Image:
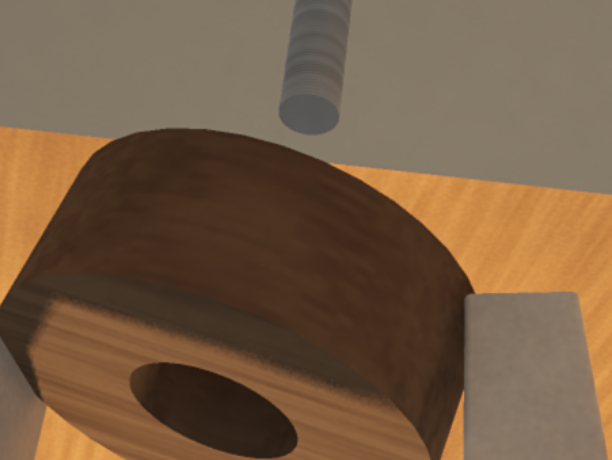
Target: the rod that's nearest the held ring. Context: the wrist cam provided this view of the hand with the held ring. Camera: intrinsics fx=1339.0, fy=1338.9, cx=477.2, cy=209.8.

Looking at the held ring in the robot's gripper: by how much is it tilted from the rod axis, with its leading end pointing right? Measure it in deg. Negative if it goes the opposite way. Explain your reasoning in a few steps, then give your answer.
Leading end at (277, 271)
10 mm back along its center line: (237, 360)
If it were straight, that would be at (265, 362)
The difference has a component of 28.4 px left
At about 11.3 px/mm, that's 28.4 / 11.3 = 2.5 mm
Its tail end leans asin(2.5 / 10) = 14° that way, so its leading end points right
Answer: 14

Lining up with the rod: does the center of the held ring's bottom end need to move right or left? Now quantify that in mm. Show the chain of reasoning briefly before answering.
Leading end at (277, 271), rod at (309, 114)
Gap along the axis ≈ 20.5 mm
Pushed straight on, it lands at (299, 110)
Its miss has a component of 9.9 px left
Scale that way ≈ 9.74 px/mm
Offset = 9.9 / 9.74 = 1.0 mm
Answer: 1.0 mm right

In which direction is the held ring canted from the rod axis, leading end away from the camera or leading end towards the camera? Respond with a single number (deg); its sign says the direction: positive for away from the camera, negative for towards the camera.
-4

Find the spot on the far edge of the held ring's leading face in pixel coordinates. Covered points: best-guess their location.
(269, 367)

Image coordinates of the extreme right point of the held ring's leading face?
(478, 342)

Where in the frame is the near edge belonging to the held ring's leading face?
(288, 145)

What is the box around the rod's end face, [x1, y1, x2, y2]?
[278, 94, 339, 134]

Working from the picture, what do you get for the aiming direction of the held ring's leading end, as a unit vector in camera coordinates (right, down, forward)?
[0.28, -0.77, 0.57]
